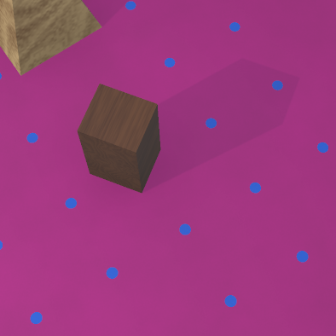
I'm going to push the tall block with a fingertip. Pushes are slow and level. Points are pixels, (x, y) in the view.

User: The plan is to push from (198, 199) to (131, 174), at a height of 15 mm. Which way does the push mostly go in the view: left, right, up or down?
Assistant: left

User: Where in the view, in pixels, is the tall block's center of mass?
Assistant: (121, 140)

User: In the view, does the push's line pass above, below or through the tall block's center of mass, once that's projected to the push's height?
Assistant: Below it

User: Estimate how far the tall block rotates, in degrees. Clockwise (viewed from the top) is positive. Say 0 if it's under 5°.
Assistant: 21
